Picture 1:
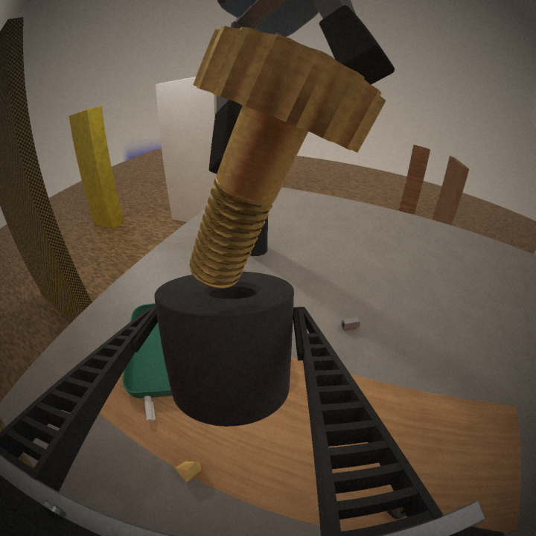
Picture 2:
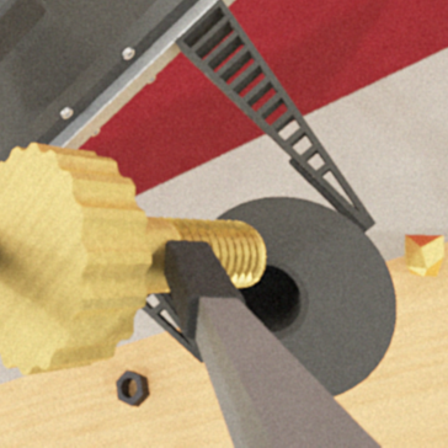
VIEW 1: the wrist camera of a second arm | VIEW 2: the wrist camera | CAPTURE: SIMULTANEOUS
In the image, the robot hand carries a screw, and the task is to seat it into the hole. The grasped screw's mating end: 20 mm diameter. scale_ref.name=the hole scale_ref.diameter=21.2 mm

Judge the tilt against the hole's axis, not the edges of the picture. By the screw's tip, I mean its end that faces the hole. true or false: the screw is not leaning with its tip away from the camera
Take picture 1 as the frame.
false
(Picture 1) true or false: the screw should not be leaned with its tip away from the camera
true
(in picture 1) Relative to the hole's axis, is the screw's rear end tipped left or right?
right
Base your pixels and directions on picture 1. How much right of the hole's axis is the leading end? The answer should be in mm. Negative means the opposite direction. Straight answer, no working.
-7
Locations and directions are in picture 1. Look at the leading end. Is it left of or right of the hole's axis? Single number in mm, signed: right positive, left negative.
-7
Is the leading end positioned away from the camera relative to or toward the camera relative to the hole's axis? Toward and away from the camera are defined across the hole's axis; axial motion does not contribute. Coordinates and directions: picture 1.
toward
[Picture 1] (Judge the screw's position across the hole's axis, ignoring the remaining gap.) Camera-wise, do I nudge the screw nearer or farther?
farther
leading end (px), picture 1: (214, 270)
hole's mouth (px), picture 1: (232, 289)
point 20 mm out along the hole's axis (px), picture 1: (231, 243)
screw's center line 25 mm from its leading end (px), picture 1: (235, 214)
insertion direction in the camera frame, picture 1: [-0.01, 0.97, 0.23]
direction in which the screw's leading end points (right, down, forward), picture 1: [-0.38, 0.73, 0.57]
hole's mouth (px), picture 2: (265, 299)
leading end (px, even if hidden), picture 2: (239, 254)
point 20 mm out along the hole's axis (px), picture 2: (263, 309)
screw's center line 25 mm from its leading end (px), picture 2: (182, 254)
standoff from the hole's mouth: 12 mm
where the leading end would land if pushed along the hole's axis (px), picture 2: (242, 251)
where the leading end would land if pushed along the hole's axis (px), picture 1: (215, 301)
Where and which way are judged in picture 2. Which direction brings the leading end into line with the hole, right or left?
right
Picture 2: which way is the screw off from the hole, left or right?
left
